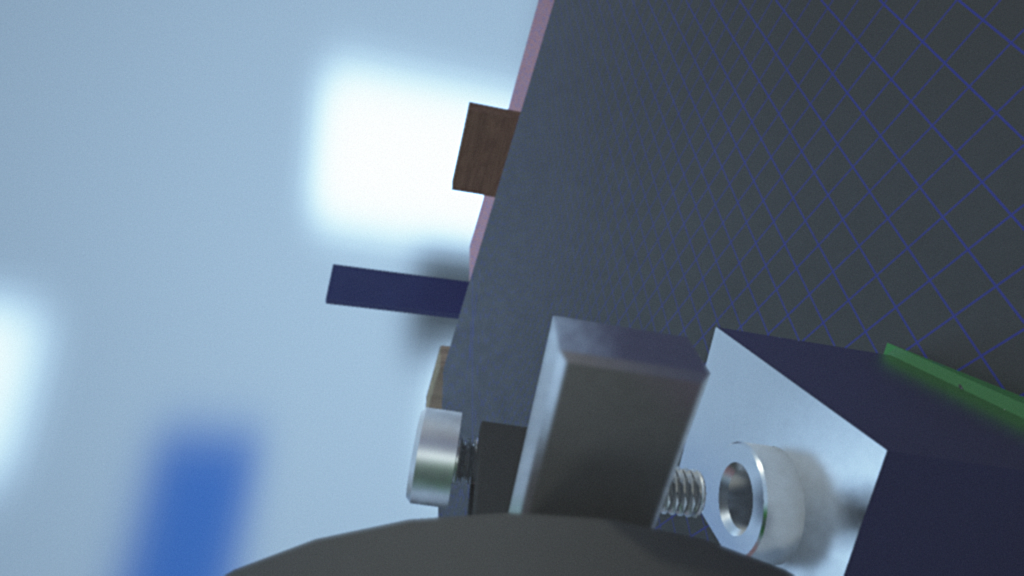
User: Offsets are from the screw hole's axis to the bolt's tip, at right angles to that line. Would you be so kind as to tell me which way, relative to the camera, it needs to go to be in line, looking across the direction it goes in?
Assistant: Toward the camera
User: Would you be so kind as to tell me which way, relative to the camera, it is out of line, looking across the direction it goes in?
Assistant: Away from the camera
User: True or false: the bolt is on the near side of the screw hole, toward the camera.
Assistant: False
